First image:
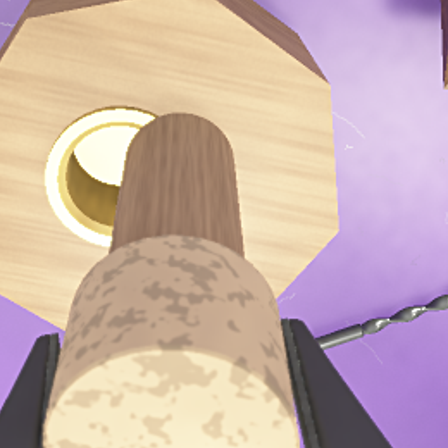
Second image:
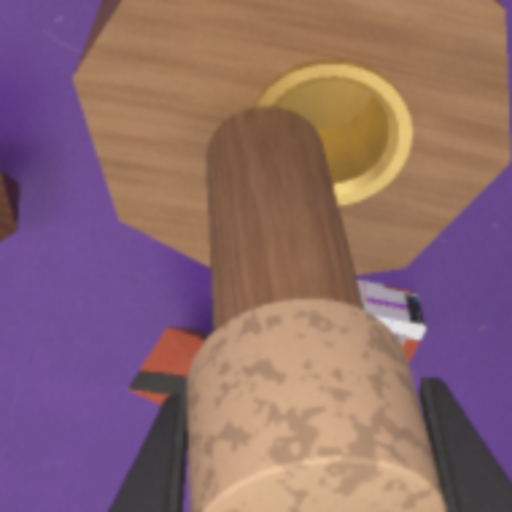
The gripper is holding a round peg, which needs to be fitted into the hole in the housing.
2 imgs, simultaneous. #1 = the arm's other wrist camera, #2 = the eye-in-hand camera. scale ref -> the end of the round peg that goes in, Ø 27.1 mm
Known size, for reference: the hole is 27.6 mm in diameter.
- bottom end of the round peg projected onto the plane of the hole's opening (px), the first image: (179, 163)
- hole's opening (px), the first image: (119, 181)
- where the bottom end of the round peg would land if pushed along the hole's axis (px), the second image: (265, 156)
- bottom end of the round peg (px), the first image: (179, 165)
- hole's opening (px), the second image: (330, 138)
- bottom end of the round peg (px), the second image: (265, 158)
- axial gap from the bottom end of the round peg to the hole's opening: 1.0 mm
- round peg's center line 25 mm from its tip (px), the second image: (274, 220)
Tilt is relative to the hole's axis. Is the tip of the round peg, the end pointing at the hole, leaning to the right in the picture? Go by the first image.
Yes
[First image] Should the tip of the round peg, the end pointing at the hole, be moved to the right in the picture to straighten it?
No
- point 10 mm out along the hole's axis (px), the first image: (119, 198)
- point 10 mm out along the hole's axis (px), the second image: (333, 161)
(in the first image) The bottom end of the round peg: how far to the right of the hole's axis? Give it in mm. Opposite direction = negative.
+14.9
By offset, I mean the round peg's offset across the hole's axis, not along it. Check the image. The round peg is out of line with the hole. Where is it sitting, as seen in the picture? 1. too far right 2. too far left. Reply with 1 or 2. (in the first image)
1
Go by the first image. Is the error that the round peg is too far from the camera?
No
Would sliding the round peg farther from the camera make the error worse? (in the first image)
No
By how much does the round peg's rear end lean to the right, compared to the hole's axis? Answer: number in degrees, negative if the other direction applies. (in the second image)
+3
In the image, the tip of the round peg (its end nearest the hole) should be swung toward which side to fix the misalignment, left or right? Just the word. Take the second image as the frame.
right
